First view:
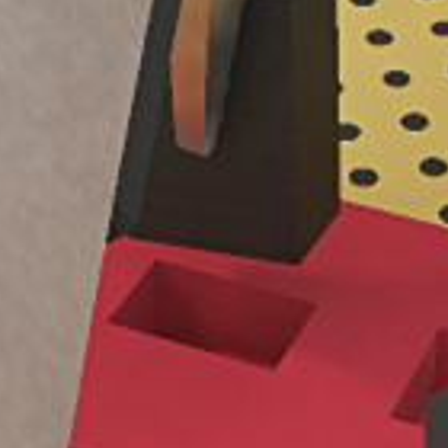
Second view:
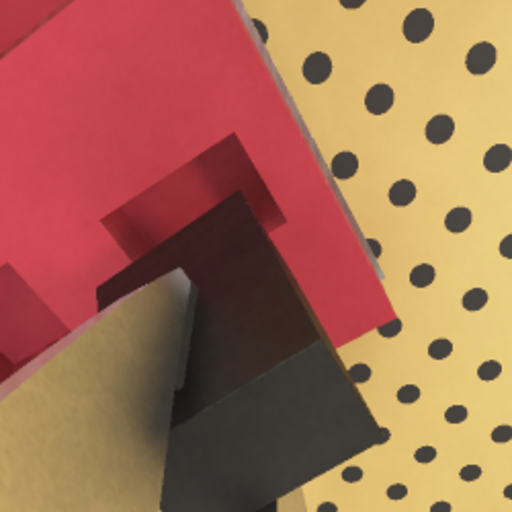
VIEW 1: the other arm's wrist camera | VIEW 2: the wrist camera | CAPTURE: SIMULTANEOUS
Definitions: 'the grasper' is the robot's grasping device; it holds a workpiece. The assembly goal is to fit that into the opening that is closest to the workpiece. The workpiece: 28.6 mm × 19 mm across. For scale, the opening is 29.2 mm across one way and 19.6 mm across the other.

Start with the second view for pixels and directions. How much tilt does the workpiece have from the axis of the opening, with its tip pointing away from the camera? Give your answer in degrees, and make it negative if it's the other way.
0.4
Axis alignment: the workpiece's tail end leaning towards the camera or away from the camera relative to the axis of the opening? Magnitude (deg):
0.4° towards
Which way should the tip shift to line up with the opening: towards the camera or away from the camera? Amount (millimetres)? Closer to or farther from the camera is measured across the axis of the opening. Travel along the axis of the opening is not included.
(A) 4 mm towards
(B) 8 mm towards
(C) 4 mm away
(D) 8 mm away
A
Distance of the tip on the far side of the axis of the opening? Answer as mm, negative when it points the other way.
4
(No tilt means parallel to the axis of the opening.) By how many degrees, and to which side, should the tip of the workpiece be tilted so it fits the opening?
7.8° to the right
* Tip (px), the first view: (236, 225)
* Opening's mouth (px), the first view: (213, 313)
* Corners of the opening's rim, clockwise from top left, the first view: (156, 259), (318, 304), (274, 371), (105, 322)
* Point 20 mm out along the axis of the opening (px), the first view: (218, 210)
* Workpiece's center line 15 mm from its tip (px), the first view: (231, 139)
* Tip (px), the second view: (196, 281)
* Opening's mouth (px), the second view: (194, 221)
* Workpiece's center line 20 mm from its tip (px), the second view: (217, 345)
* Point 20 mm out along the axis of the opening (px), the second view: (196, 273)
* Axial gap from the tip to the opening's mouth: 16 mm
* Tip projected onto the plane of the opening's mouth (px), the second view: (194, 239)
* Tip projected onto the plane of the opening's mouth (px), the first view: (231, 305)
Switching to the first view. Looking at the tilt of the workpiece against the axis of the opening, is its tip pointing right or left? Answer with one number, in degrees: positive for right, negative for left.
5.1
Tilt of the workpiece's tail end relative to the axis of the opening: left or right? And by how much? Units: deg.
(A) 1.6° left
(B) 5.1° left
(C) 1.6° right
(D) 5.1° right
B
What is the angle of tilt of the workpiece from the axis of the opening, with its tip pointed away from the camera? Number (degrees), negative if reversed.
-6.0
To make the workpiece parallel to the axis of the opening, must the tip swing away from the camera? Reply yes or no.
Yes
